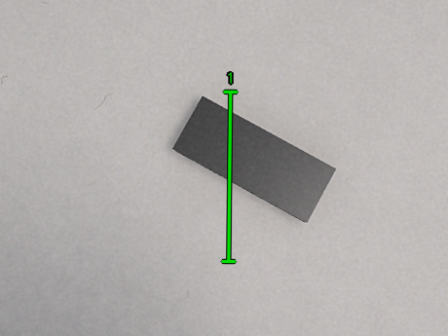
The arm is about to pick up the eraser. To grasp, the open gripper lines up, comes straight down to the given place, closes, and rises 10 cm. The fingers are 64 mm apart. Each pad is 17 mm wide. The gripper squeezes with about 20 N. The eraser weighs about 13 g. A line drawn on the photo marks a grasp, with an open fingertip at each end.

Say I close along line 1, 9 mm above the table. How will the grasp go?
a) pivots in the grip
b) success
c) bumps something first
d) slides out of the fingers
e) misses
b
